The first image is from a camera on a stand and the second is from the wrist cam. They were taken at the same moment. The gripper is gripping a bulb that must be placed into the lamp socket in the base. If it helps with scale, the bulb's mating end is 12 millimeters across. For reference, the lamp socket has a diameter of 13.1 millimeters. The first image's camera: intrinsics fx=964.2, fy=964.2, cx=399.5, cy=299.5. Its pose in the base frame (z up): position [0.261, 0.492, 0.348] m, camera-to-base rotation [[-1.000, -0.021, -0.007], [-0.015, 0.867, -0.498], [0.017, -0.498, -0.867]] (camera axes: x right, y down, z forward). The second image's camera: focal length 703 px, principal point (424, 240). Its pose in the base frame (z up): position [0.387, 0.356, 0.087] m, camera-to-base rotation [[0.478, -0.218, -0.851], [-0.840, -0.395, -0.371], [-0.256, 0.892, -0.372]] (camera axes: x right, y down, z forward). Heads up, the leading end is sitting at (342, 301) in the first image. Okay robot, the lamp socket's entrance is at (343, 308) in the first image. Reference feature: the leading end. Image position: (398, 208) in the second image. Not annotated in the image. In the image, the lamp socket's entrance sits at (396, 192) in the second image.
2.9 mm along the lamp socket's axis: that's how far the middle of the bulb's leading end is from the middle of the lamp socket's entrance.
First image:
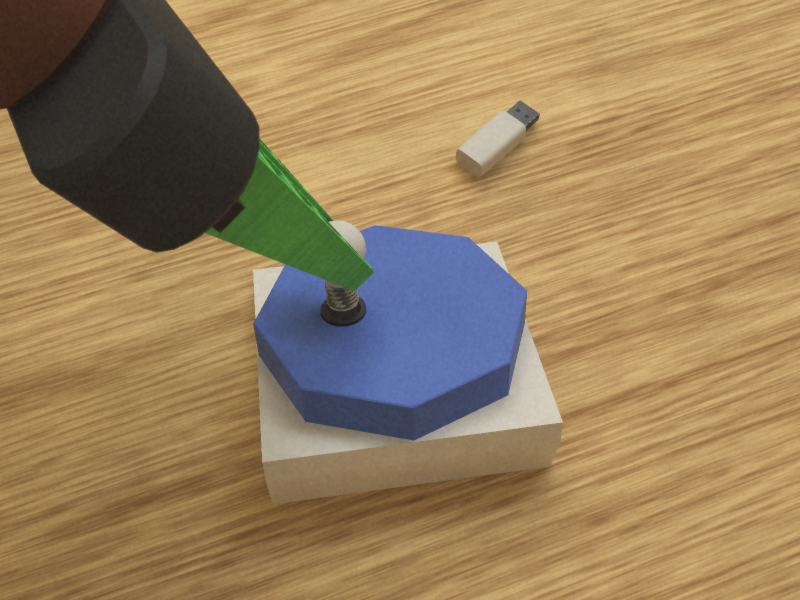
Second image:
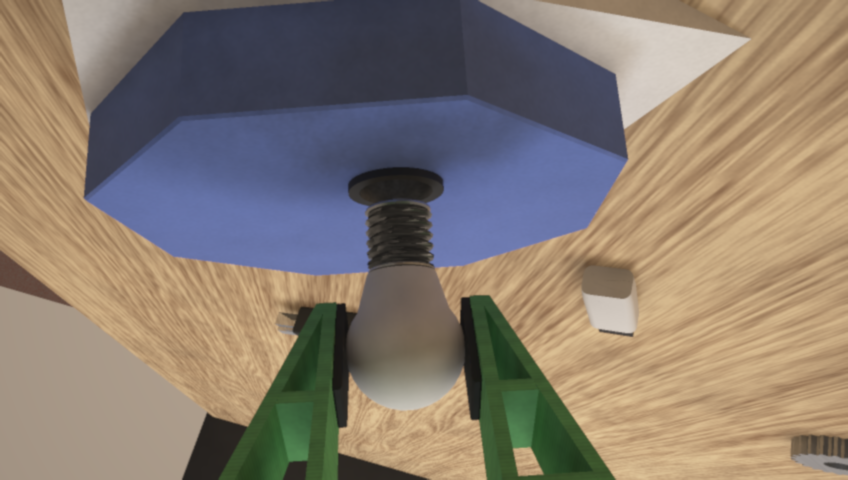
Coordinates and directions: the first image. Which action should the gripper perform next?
It's lined up and straight, so guide it straight in.
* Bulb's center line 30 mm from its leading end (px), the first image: (336, 237)
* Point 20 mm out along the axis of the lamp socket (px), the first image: (339, 266)
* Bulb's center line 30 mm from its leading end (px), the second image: (407, 380)
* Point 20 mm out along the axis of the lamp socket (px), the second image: (401, 303)
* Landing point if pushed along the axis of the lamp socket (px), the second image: (397, 193)
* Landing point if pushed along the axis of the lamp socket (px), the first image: (343, 307)
